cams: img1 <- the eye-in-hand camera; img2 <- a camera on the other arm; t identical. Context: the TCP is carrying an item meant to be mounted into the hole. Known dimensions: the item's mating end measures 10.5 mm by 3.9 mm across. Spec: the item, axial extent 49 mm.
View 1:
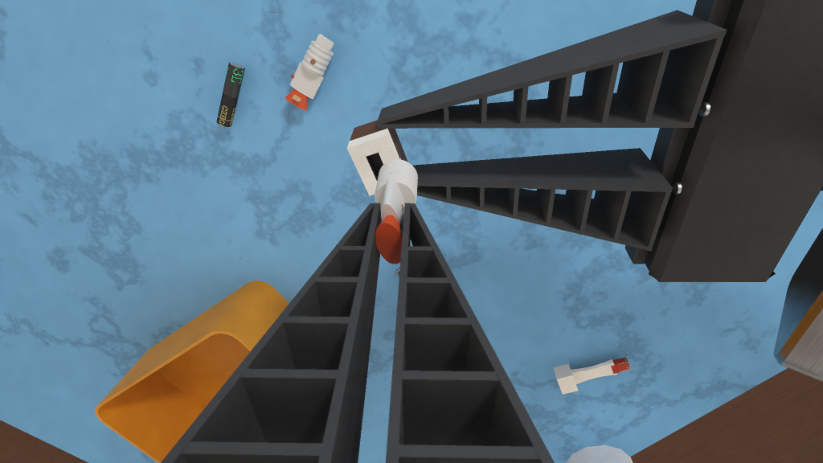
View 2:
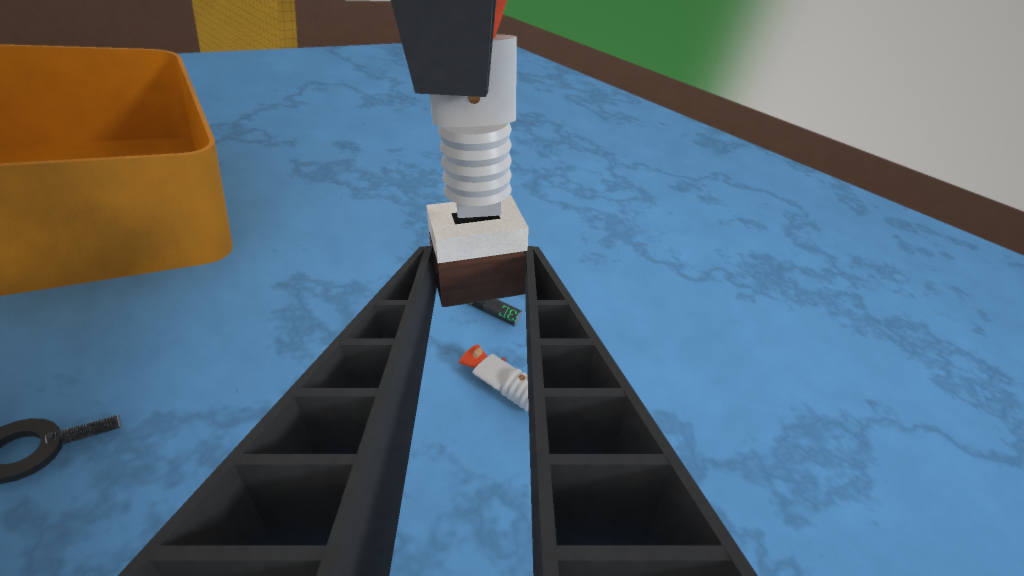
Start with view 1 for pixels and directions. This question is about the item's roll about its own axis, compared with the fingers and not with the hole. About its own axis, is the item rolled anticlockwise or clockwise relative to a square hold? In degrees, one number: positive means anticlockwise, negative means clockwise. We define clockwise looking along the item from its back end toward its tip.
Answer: 11

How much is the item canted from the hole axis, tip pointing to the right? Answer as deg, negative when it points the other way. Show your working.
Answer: Tip at [399, 170]
30 mm back along its center line: [394, 210]
If it were straight, that would be at [395, 209]
The difference has a component of 0.7 px to the left
At about 2.86 px/mm, that's 0.7 / 2.86 = 0.2 mm
Its back end leans asin(0.2 / 30) = 0° that way
Answer: 0

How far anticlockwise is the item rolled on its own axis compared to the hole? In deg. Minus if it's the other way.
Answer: -8

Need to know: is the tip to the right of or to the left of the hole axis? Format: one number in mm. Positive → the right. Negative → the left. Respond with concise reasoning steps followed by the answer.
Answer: Tip at [399, 170], hole at [377, 167]
Gap along the axis ≈ 6.8 mm
Pushed straight in, it lands at [399, 162]
Its miss has a component of 21.4 px to the right
Scale that way ≈ 2.37 px/mm
Offset = 21.4 / 2.37 = 9.0 mm
Answer: 9.0

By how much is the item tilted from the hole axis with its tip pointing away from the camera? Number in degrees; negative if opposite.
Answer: -1

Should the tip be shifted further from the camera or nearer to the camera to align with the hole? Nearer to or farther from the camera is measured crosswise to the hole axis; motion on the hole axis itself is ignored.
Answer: Further

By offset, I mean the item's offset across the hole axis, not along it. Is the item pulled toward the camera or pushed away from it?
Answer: pulled
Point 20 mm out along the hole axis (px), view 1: [372, 190]
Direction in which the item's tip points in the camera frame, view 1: [0.03, -0.60, 0.80]
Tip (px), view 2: [478, 212]
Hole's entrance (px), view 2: [475, 215]
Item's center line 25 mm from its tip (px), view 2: [474, 110]
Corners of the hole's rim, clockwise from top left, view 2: [452, 213], [495, 208], [500, 218], [455, 224]
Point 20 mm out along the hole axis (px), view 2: [473, 144]
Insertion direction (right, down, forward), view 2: [-0.02, 0.77, 0.63]
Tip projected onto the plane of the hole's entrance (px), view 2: [479, 236]

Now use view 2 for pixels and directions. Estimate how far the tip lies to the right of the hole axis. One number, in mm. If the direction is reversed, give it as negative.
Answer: 0.8

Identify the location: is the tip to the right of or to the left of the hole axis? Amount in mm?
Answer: Right, 0.8 mm

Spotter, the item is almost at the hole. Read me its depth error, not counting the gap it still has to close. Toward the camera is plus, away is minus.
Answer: +9.7 mm

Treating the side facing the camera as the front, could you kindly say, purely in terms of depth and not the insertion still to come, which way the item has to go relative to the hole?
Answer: Toward the back
